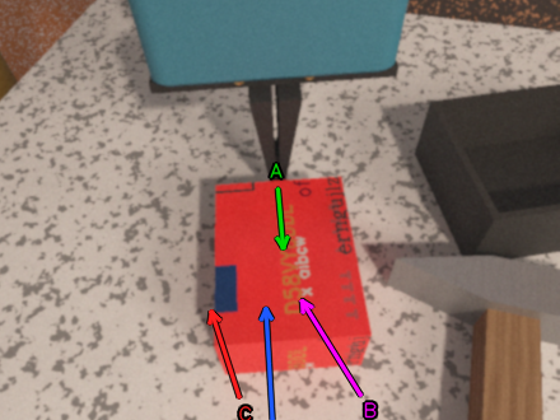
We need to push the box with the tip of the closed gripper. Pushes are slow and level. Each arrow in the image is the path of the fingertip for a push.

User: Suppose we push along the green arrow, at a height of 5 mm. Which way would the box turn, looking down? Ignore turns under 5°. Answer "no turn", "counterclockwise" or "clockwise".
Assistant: no turn
